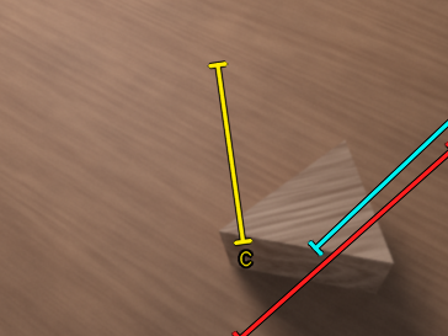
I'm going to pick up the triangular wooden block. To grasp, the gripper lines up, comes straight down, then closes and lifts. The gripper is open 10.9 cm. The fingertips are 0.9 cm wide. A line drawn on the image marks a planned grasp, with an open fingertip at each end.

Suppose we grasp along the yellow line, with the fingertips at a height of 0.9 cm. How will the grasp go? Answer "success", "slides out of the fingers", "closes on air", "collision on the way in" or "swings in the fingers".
collision on the way in
